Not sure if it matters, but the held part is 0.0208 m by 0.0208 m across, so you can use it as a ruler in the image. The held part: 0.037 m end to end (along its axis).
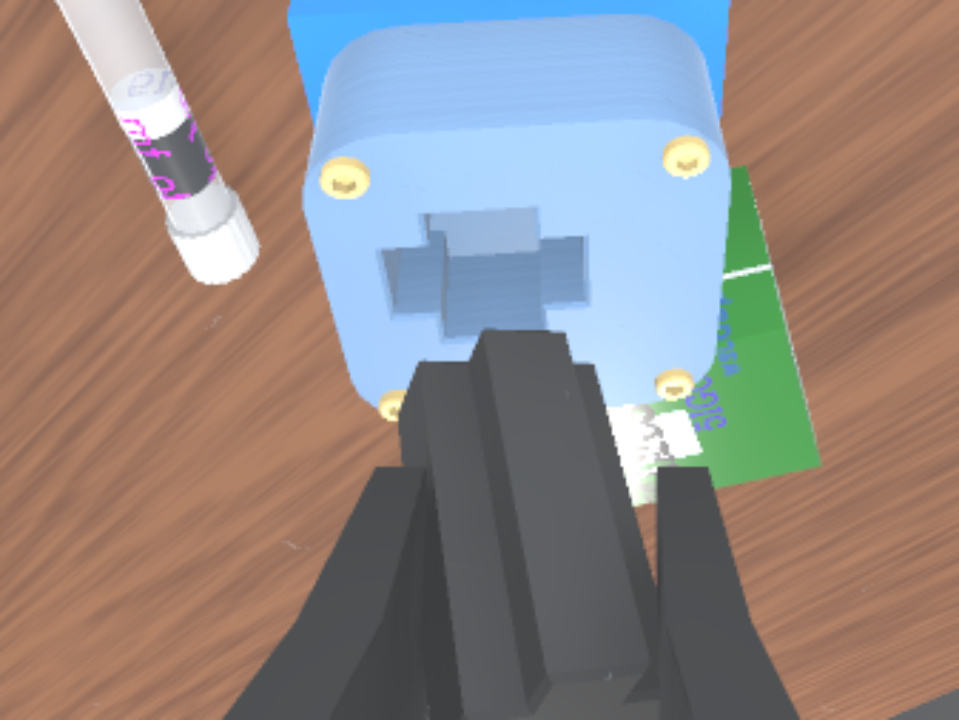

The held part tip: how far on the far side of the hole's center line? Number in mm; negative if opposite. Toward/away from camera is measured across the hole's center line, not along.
4

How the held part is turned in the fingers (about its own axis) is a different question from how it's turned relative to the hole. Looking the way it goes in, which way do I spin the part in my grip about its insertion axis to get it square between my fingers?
Counterclockwise

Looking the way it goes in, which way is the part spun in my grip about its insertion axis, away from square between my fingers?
Clockwise

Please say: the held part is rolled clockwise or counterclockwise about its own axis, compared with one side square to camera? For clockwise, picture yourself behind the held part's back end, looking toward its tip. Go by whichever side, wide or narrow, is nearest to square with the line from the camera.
clockwise

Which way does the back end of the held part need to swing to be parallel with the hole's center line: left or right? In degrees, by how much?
left, 9°

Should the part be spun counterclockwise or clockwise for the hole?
Counterclockwise
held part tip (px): (496, 384)
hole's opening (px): (486, 279)
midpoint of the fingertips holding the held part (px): (543, 568)
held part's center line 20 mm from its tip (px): (528, 551)
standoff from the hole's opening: 12 mm
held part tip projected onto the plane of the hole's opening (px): (496, 300)
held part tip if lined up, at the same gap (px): (485, 363)
